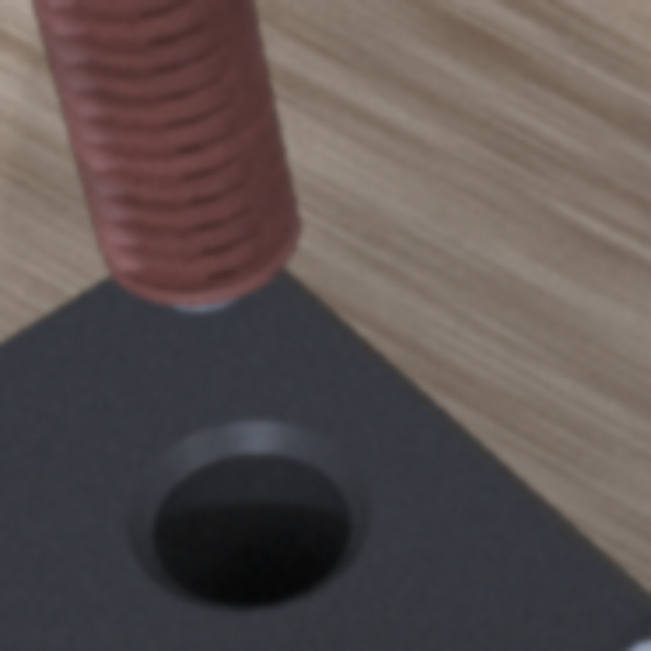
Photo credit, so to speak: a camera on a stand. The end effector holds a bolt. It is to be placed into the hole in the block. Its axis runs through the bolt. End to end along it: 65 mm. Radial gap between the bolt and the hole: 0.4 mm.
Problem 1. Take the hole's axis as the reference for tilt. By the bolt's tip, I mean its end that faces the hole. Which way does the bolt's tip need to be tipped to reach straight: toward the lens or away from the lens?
Away from the lens, by 4°.
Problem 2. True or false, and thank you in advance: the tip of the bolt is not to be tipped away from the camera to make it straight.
False
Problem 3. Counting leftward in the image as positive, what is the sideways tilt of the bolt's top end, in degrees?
2°
